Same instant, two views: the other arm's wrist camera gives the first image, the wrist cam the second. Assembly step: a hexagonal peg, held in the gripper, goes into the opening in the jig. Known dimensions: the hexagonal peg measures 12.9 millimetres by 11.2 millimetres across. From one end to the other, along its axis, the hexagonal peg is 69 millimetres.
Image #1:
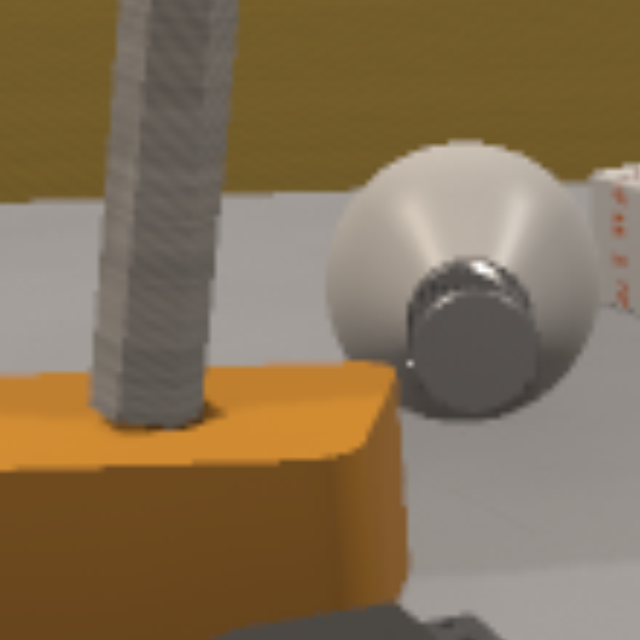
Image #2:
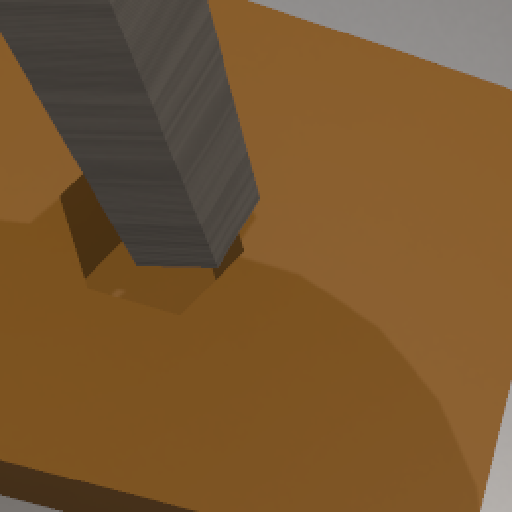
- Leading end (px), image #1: (145, 411)
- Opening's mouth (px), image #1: (163, 416)
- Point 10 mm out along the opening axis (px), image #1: (154, 331)
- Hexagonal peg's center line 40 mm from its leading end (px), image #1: (174, 56)
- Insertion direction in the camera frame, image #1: [0.08, 0.92, 0.39]
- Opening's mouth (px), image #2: (153, 224)
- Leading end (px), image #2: (178, 196)
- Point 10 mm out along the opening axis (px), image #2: (152, 175)
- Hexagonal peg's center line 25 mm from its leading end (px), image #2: (108, 29)
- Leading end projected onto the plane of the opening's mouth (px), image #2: (178, 202)
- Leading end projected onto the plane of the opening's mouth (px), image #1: (146, 422)

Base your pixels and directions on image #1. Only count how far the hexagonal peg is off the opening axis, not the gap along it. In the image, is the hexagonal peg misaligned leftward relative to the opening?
Yes

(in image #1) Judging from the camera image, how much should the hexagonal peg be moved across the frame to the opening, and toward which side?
2.0 mm toward the right

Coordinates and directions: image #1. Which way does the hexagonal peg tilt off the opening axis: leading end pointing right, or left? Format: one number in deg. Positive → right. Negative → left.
-10

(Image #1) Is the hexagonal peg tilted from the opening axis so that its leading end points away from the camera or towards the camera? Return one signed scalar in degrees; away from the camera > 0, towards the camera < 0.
1

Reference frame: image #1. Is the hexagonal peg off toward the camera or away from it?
toward

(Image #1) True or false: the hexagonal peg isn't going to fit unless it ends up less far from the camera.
False

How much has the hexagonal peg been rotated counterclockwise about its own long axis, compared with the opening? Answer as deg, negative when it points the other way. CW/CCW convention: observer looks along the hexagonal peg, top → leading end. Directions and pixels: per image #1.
12

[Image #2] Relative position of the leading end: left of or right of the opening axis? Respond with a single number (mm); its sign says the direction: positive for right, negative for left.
2.0

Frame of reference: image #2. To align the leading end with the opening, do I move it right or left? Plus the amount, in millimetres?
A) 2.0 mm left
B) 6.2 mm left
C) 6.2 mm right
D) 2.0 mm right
A

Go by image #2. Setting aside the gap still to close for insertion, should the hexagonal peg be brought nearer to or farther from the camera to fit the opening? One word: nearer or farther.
nearer
